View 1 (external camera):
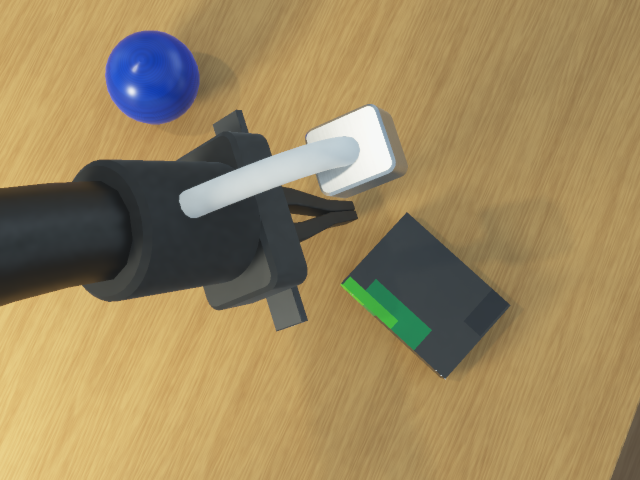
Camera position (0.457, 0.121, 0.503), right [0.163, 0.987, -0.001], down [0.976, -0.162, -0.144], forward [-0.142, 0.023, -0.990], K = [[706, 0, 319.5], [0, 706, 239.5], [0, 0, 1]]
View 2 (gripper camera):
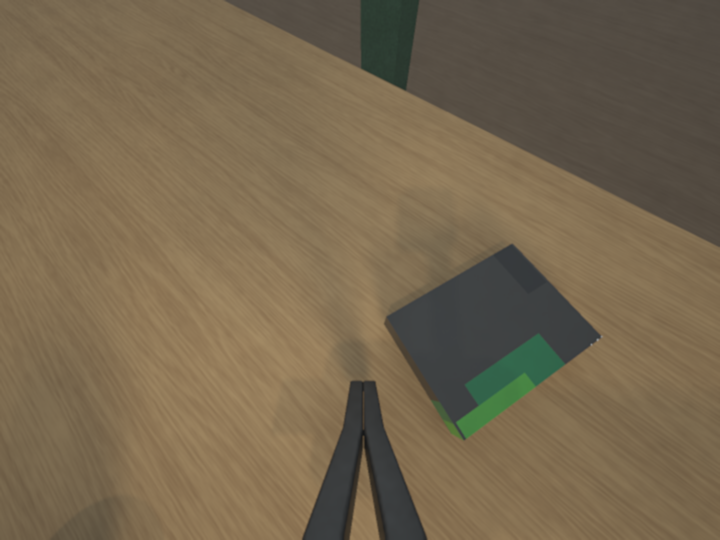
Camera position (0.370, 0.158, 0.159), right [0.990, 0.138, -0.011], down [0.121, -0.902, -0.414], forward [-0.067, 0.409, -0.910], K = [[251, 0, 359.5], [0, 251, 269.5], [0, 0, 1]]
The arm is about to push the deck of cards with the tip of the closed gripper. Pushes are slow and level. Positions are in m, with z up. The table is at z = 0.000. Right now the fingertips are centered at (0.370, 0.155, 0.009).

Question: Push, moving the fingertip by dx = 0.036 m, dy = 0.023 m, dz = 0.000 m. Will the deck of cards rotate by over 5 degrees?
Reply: No.

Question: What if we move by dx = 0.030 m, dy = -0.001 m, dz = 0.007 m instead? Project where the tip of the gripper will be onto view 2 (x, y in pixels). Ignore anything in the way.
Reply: (422, 402)

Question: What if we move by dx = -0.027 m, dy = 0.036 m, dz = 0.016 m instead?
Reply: (323, 311)

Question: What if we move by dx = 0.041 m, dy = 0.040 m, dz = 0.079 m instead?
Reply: (512, 275)

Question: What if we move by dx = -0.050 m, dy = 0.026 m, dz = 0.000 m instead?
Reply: (286, 330)

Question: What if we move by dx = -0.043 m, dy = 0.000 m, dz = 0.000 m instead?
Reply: (285, 378)
